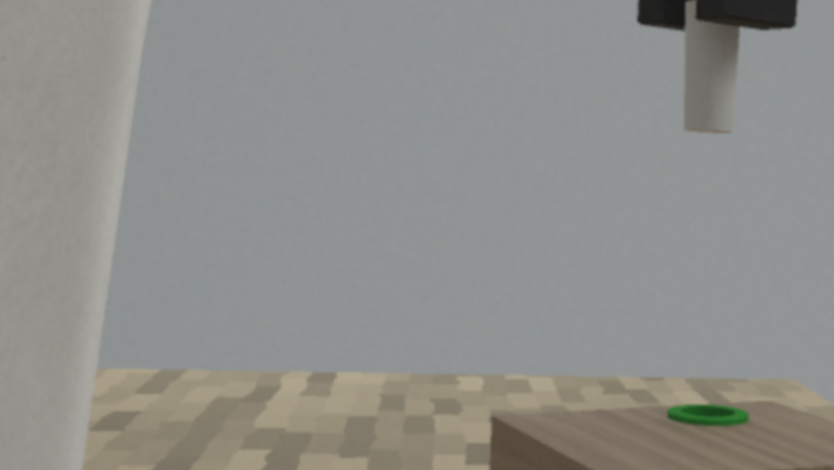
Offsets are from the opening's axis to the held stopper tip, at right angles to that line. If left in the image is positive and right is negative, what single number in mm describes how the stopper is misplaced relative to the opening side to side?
+3.9 mm
